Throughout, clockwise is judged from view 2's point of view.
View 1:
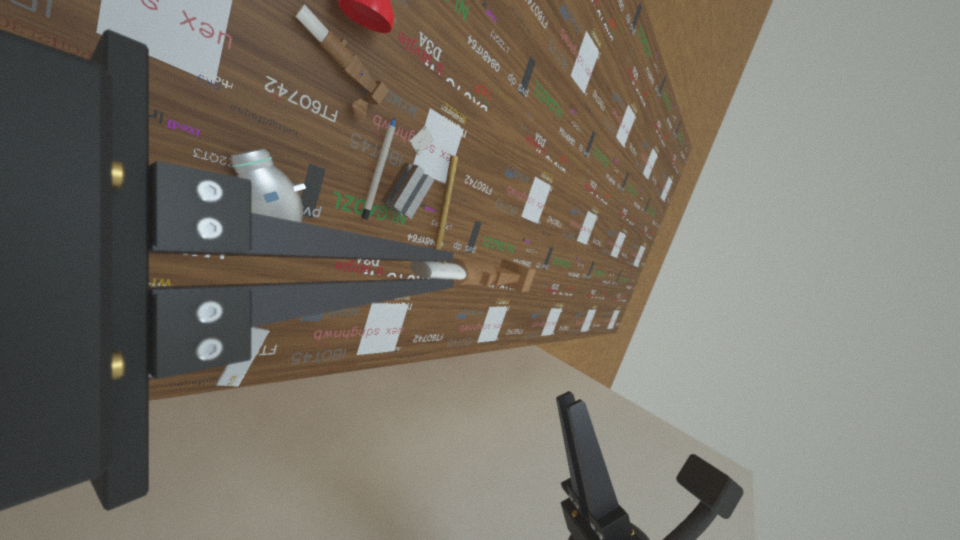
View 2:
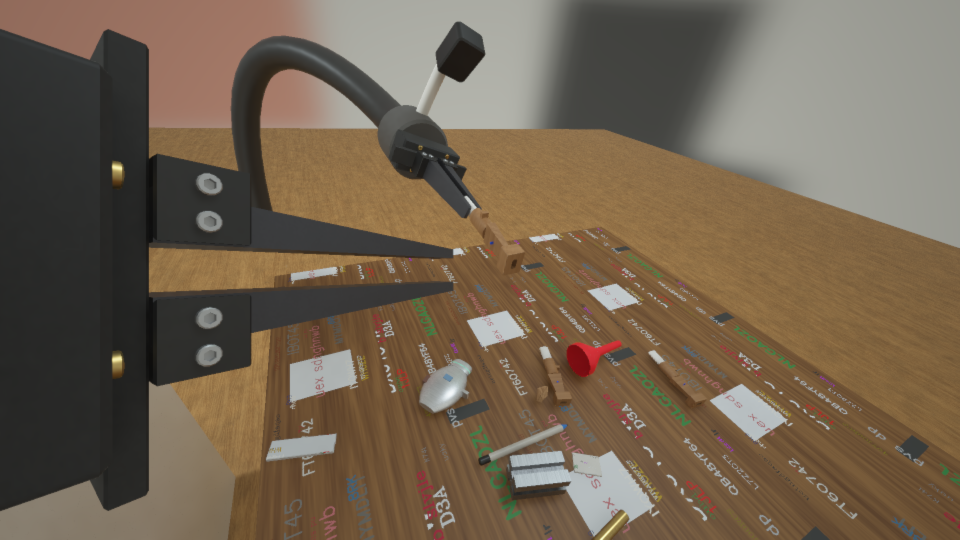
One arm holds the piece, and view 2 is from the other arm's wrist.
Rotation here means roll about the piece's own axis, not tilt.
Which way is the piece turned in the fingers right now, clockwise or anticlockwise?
anticlockwise

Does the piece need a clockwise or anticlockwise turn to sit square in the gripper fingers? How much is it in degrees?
19.7° clockwise
